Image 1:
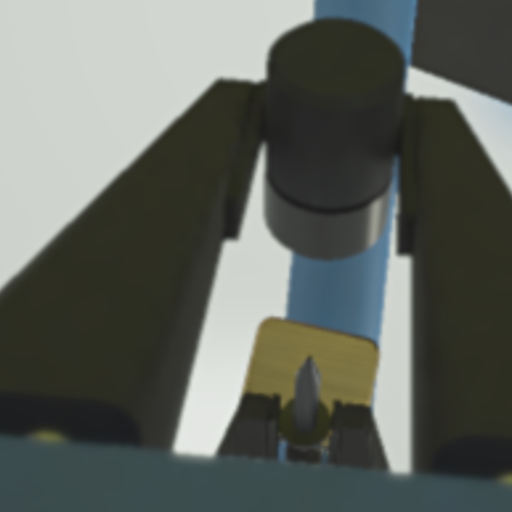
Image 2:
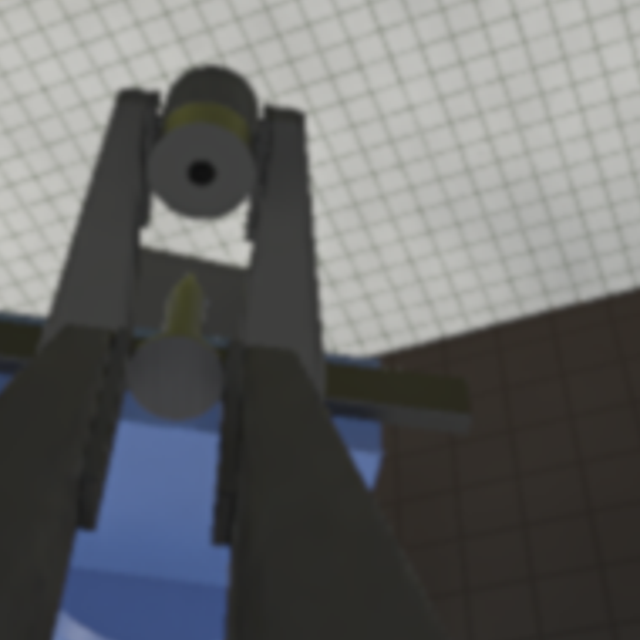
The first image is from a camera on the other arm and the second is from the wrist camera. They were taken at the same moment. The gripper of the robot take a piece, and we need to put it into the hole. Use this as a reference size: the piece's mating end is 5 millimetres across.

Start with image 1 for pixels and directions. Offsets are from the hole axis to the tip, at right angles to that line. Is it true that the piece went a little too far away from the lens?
Yes

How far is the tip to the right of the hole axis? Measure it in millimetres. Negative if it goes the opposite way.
-1

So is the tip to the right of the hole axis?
no
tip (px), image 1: (309, 357)
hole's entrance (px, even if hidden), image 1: (325, 209)
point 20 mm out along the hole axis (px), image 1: (319, 292)
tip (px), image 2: (190, 276)
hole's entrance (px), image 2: (201, 173)
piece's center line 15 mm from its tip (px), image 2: (182, 331)
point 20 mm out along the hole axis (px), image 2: (192, 226)
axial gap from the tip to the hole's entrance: 55 mm
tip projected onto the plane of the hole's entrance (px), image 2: (215, 115)
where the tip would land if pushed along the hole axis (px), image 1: (324, 155)
